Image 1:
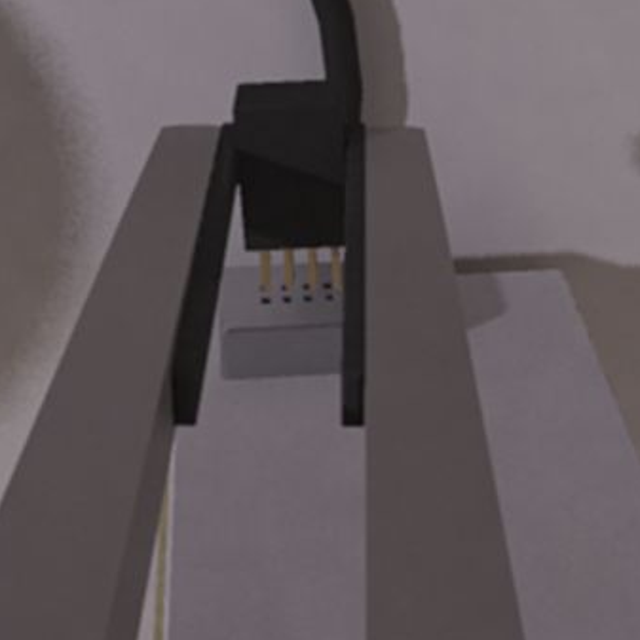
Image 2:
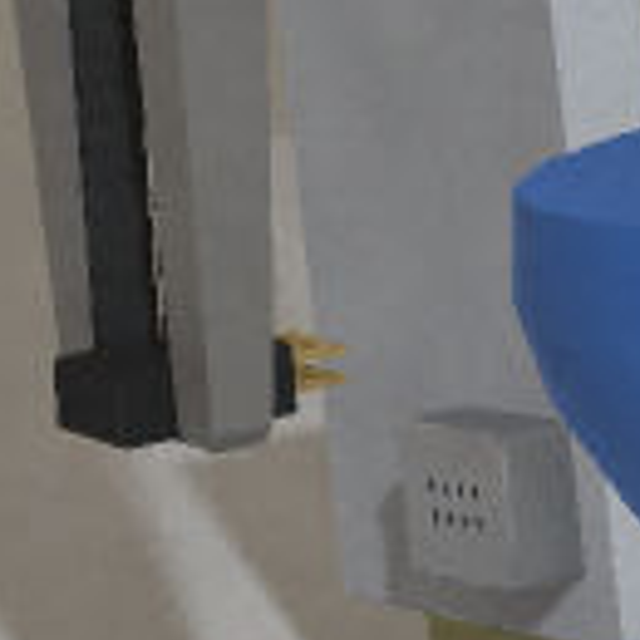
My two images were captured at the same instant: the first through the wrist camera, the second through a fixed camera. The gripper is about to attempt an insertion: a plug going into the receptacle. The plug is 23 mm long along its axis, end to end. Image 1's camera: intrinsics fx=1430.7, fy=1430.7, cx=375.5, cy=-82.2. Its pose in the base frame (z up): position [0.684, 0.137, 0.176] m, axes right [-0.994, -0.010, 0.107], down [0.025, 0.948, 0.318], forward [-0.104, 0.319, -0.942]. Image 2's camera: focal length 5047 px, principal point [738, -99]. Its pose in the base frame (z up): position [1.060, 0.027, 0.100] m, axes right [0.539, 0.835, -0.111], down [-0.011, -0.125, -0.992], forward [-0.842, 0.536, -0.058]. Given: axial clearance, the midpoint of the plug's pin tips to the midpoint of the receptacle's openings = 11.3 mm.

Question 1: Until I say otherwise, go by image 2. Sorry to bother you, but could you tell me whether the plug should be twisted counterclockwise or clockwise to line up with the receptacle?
Counterclockwise

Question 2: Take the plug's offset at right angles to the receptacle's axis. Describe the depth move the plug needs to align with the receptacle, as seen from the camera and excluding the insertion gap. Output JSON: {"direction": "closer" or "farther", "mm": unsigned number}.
{"direction": "farther", "mm": 2.8}

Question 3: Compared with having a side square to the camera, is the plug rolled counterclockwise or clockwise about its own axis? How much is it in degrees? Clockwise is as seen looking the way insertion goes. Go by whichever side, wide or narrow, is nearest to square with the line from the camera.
clockwise, 15°

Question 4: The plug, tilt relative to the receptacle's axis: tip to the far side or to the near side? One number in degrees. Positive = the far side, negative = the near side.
3
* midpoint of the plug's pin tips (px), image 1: [302, 282]
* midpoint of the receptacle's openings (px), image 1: [297, 292]
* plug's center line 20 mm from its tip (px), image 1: [289, 117]
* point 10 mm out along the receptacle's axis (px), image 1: [296, 220]
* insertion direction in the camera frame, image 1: [-0.01, 0.95, 0.32]
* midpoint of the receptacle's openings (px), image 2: [454, 505]
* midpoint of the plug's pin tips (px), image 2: [321, 355]
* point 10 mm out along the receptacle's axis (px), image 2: [353, 527]
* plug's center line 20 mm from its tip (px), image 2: [116, 397]
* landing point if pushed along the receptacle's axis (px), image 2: [435, 333]
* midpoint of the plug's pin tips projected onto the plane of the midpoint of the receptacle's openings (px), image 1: [303, 369]

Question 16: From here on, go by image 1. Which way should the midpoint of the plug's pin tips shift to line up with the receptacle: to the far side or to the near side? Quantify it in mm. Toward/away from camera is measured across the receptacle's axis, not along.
far side, 15.2 mm

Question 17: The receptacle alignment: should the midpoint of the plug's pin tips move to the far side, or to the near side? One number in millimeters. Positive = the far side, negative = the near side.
15.2

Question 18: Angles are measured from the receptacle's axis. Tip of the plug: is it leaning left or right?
Right.

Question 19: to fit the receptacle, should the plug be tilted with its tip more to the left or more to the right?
left

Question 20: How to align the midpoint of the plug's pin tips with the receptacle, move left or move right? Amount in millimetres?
left, 0.6 mm
